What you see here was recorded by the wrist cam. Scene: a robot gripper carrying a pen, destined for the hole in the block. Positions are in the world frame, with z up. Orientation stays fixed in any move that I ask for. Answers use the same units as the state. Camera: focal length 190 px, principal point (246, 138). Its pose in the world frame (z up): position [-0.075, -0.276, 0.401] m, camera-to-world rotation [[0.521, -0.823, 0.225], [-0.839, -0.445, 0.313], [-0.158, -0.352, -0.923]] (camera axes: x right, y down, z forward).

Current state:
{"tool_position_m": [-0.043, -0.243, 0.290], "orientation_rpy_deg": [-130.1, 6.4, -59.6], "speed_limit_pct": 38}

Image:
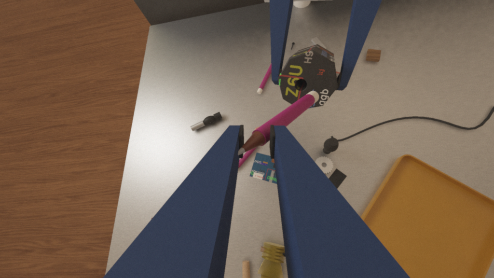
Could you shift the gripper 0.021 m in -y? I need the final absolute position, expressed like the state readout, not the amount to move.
[-0.043, -0.264, 0.290]
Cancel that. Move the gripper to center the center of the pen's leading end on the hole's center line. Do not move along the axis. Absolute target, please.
[-0.043, -0.228, 0.294]
